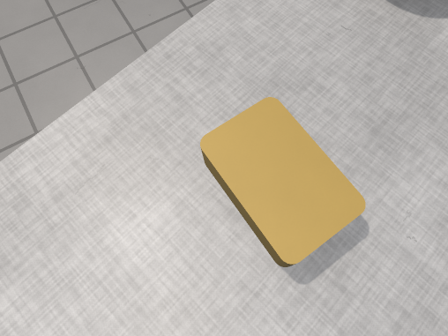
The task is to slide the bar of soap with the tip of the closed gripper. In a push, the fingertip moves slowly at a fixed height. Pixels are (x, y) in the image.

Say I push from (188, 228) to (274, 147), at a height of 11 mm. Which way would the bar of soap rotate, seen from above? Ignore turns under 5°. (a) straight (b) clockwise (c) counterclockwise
b
